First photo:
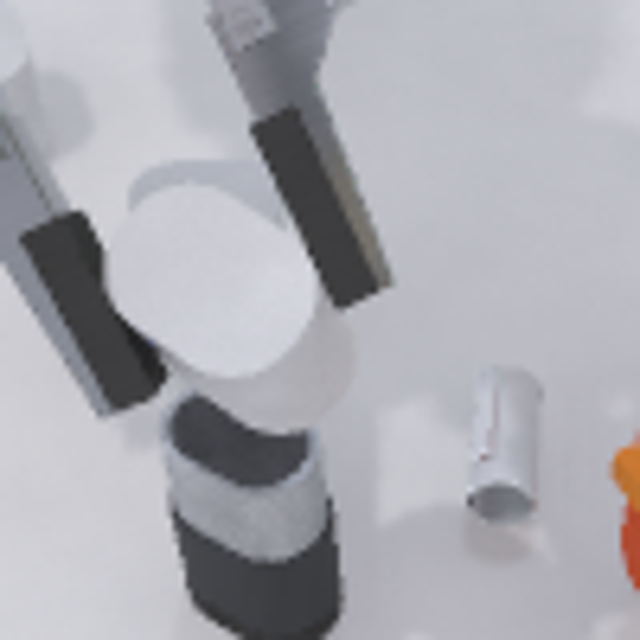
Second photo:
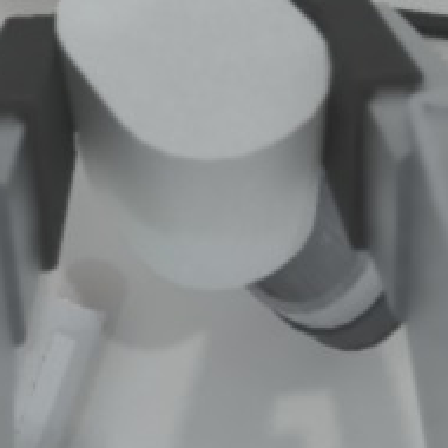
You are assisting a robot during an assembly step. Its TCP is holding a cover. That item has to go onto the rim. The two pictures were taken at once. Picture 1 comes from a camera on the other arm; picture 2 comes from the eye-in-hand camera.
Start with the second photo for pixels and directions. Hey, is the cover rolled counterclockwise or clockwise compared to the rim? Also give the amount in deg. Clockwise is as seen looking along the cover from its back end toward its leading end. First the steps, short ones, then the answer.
Across its leading end, its midline runs from (115, 224) to (273, 136)
Matched to the rim, that would run from (119, 229) to (269, 132)
So it's rolled about 4° clockwise
Answer: 4 deg clockwise
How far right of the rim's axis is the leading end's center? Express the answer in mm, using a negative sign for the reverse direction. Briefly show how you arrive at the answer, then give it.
Leading end at (196, 180), rim at (279, 219)
Gap along the axis ≈ 22.5 mm
Pushed straight on, it lands at (240, 215)
Its miss has a component of 39.0 px left
Scale that way ≈ 6.5 px/mm
Offset = 39.0 / 6.5 = 6.0 mm
Answer: -6.0
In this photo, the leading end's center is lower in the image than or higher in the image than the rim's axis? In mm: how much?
1.2 mm higher
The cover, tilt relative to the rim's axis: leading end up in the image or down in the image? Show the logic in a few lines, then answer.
Leading end at (196, 180)
20 mm back along its center line: (192, 85)
If it were straight, that would be at (145, 138)
The difference has a component of 53.0 px up in the image
At about 8.11 px/mm, that's 53.0 / 8.11 = 6.5 mm
Its back end leans asin(6.5 / 20) = 19° that way, so its leading end points down in the image
Answer: Down
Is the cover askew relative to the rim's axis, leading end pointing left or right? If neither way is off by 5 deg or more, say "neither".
Left
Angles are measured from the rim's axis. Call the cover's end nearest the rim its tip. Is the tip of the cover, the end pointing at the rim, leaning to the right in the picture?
No
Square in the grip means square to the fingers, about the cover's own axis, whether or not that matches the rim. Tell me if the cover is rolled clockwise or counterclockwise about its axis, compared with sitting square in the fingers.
Counterclockwise
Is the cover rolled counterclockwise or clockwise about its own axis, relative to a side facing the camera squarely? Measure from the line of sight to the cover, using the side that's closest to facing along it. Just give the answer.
Counterclockwise
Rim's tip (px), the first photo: (239, 435)
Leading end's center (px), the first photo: (261, 346)
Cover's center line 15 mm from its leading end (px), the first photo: (235, 313)
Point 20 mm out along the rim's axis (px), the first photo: (226, 358)
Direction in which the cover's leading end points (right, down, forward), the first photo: [0.11, 0.17, 0.98]
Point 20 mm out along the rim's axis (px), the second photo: (245, 189)
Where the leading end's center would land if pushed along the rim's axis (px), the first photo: (273, 434)
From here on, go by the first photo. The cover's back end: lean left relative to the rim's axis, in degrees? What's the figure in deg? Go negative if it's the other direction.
13
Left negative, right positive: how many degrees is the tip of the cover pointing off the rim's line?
13°
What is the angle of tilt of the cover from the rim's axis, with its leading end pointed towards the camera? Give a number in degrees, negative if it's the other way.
-21
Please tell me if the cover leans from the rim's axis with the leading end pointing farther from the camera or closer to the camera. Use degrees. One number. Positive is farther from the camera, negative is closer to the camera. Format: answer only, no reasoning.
21
